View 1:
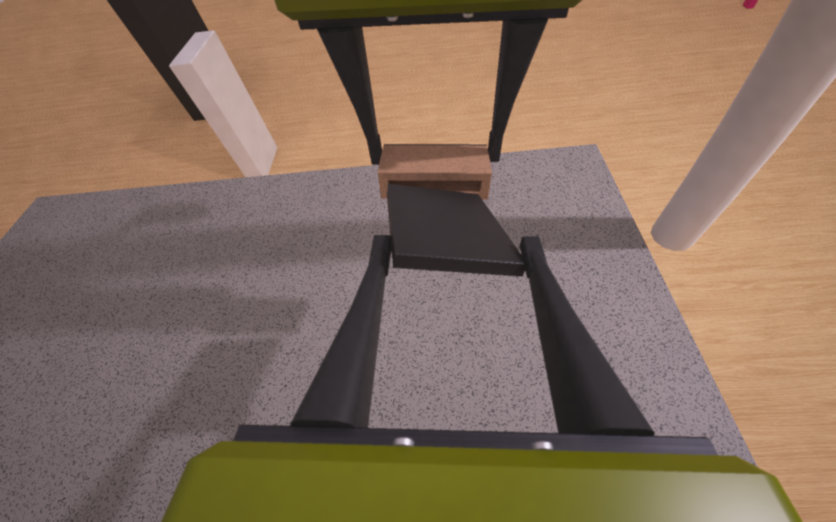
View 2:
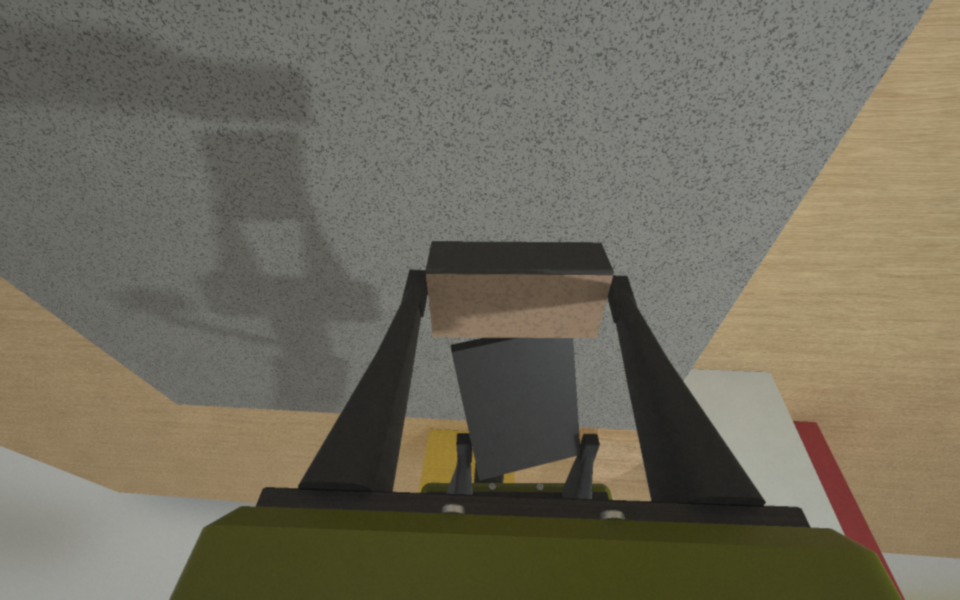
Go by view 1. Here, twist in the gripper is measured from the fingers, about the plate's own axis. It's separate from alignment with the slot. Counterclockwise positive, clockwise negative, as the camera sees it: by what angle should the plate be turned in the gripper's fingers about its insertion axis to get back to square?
10°
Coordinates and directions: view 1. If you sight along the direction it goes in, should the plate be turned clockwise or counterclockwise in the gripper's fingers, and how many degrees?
Counterclockwise, 10 degrees
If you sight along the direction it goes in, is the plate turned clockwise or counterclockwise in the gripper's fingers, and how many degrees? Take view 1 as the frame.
Clockwise, 10 degrees
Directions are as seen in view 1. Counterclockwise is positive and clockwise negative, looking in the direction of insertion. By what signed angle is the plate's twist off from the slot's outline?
-11°
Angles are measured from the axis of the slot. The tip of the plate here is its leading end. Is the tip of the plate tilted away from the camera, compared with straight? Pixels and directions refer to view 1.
Yes
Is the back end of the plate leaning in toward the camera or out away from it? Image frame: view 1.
toward
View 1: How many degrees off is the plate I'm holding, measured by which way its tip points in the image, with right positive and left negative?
-9°
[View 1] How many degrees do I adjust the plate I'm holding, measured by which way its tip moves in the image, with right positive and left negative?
9°
